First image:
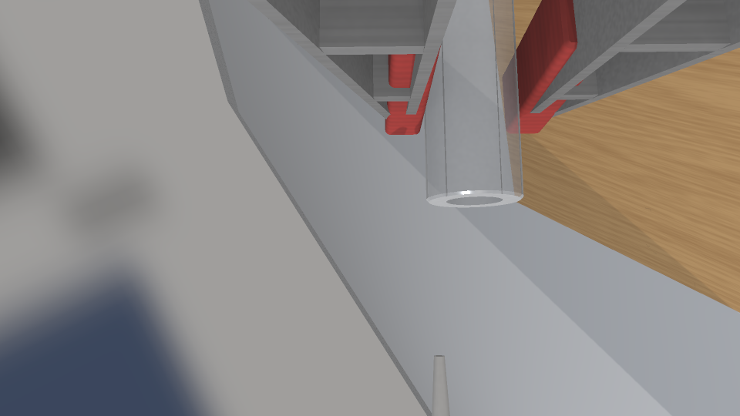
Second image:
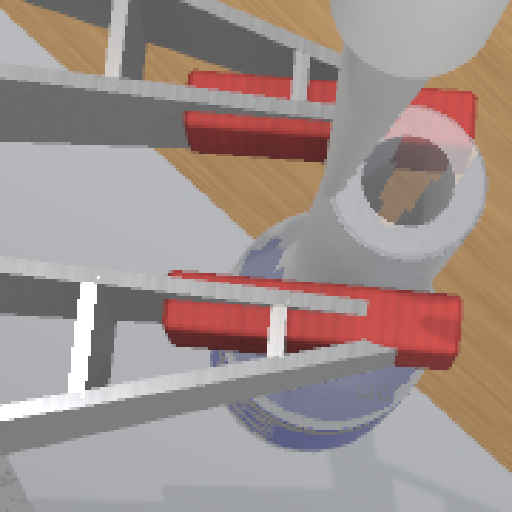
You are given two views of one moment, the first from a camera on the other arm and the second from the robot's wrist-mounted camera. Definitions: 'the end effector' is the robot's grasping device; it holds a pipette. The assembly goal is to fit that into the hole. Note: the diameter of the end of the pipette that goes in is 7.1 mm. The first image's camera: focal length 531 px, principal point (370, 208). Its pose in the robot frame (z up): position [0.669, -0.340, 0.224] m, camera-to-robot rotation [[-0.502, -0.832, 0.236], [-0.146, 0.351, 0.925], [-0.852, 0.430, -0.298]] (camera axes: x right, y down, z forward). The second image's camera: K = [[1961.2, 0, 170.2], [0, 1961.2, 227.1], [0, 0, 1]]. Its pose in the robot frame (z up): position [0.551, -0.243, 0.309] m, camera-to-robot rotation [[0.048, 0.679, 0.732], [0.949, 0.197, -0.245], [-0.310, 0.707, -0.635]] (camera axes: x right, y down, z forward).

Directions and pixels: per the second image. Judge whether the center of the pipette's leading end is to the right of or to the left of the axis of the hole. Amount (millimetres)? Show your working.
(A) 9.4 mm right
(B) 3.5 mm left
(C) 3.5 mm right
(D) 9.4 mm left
Tip at (331, 189), hole at (408, 180)
Gap along the axis ≈ 22.0 mm
Pushed straight in, it lands at (306, 246)
Its miss has a component of 103.1 px to the left
Scale that way ≈ 10.95 px/mm
Offset = 103.1 / 10.95 = 9.4 mm
=> D
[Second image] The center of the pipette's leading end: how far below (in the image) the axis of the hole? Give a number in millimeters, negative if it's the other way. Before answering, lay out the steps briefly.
Tip at (331, 189), hole at (408, 180)
Gap along the axis ≈ 22.0 mm
Pushed straight in, it lands at (306, 246)
Its miss has a component of 66.6 px toward the bottom of the picture
Scale that way ≈ 10.7 px/mm
Offset = 66.6 / 10.7 = 6.2 mm
=> 6.2
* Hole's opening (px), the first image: (474, 201)
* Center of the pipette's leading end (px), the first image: (439, 355)
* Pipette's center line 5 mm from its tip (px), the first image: (440, 395)
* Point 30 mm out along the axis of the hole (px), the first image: (481, 403)
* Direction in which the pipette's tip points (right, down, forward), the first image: [-0.01, -0.99, 0.14]
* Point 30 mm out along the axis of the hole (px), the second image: (462, 86)
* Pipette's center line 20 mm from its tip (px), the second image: (360, 121)
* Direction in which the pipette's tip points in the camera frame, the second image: [-0.02, 0.22, 0.98]
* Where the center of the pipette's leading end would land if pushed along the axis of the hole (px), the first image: (434, 191)
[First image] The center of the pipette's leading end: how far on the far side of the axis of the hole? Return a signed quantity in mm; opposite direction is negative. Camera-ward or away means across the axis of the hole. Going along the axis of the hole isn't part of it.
-9.8
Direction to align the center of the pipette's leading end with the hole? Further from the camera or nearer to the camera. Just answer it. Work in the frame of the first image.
Further
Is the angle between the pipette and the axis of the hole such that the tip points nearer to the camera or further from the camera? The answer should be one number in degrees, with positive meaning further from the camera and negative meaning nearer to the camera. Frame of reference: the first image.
0
